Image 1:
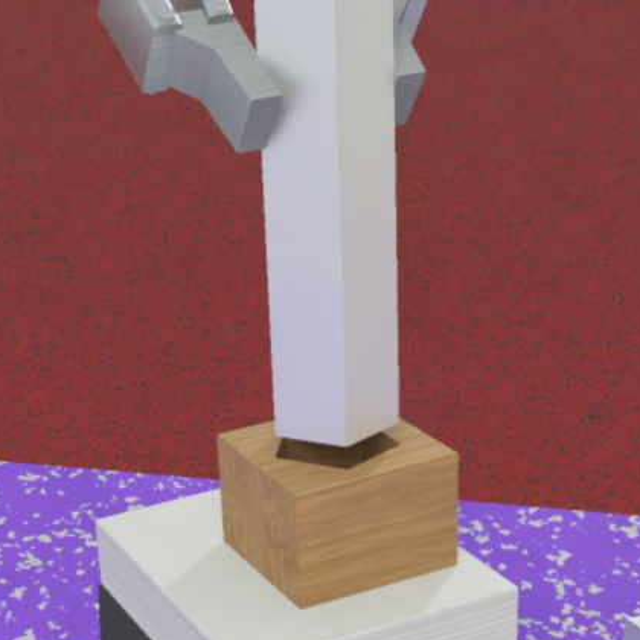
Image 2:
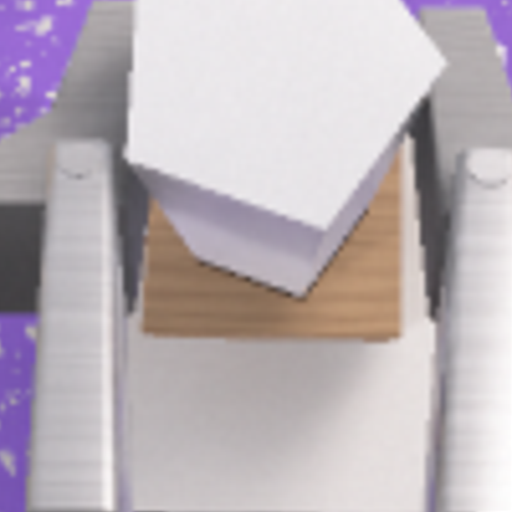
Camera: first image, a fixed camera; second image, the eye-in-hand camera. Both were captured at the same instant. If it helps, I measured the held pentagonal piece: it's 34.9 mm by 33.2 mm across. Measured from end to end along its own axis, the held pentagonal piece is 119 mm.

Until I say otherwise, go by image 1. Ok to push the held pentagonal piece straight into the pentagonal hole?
Yes. It's lined up and straight, so push it straight in.
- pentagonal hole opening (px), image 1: (334, 442)
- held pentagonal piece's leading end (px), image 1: (333, 421)
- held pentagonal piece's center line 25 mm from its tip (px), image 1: (330, 338)
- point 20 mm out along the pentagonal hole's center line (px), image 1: (332, 377)
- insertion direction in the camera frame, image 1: [0.08, 0.91, 0.40]
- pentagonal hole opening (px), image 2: (275, 206)
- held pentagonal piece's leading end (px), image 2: (275, 202)
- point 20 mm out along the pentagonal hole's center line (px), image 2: (275, 193)
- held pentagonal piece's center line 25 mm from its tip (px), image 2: (275, 184)
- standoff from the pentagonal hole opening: 6.6 mm
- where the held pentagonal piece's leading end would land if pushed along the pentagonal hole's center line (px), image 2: (275, 206)
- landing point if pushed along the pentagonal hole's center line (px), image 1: (334, 442)
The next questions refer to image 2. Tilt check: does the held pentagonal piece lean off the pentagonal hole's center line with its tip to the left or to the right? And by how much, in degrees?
0°
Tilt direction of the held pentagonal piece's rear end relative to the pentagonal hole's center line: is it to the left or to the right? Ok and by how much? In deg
0°
